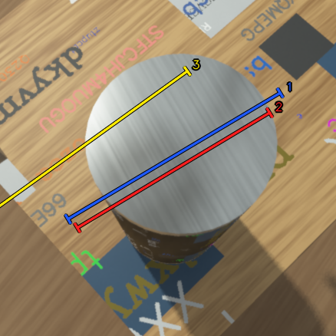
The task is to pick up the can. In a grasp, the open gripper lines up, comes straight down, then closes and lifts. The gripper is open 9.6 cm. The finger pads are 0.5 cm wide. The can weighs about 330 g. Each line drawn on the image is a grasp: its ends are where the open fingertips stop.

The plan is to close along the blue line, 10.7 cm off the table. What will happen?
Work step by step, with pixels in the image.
Open fingertips: (68, 219) and (280, 92)
Way in: clear.
The fingers overlap it by 1.5 cm from their tips.
Width at the pads: 6.5 cm
Once gripped, the pads press on it head-on.
Weight: about 330 g
Center of mass: (174, 188), 0.1 cm horizontally from the middle of where it's gripped
The pads can hold that.
Answer: It's held firmly, and lifts cleanly.
